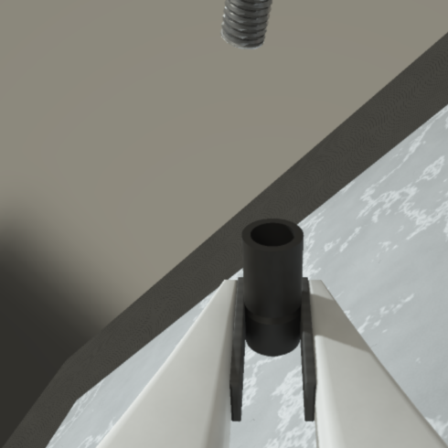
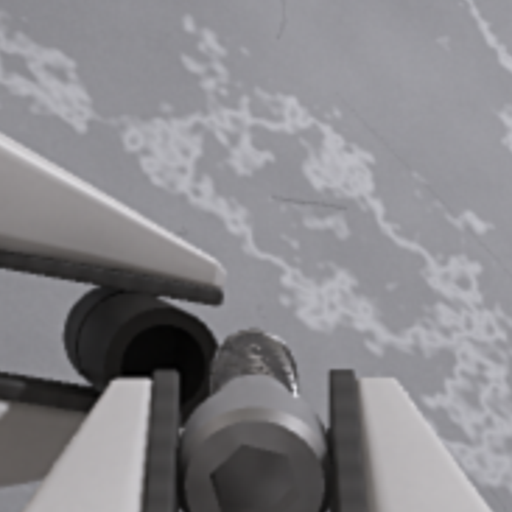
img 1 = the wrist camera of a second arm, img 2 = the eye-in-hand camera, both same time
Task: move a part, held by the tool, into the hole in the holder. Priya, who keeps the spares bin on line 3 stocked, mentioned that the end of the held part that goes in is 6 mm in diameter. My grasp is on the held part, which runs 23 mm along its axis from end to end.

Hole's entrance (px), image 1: [272, 234]
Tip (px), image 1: [242, 38]
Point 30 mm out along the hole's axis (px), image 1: [272, 41]
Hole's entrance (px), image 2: [163, 367]
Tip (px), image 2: [253, 368]
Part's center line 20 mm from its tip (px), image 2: [254, 468]
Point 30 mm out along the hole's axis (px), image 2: [250, 424]
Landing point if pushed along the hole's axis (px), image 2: [164, 320]
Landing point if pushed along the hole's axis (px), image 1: [248, 236]
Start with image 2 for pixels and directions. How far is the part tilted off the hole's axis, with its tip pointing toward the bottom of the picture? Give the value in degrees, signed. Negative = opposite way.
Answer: -9
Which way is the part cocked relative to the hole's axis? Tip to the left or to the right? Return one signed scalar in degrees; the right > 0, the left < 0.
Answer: 14
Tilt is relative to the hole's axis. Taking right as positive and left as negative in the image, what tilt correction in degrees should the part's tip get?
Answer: -14°
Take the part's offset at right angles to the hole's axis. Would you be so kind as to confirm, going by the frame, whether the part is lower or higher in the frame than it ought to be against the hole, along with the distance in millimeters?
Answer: Higher, 4 mm
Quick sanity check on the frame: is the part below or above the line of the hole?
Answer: Above
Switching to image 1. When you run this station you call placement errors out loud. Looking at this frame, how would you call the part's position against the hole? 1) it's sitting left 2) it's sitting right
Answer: 1
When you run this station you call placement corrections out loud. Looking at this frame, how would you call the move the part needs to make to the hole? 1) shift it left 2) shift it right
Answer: 2
